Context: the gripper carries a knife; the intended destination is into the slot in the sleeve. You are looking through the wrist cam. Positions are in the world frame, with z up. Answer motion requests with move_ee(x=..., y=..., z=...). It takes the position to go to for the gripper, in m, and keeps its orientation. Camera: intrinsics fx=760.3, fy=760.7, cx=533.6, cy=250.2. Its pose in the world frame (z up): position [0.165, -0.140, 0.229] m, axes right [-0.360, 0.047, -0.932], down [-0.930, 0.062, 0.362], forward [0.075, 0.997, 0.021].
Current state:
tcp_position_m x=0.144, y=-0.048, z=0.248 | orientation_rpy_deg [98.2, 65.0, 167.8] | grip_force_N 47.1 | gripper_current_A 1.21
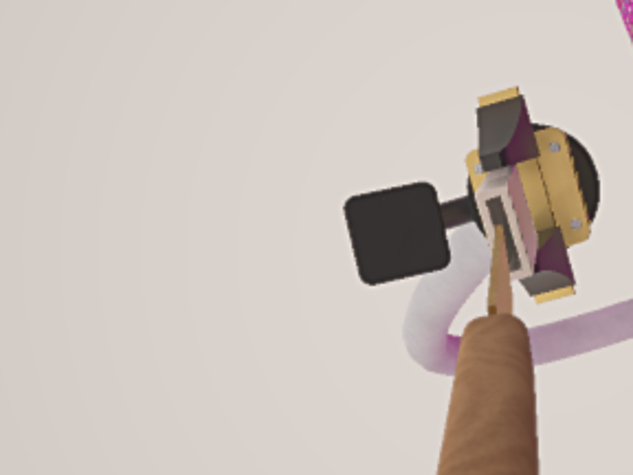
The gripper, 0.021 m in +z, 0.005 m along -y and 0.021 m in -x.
move_ee(x=0.123, y=-0.053, z=0.269)

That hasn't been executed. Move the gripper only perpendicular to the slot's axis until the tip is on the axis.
move_ee(x=0.147, y=-0.049, z=0.248)
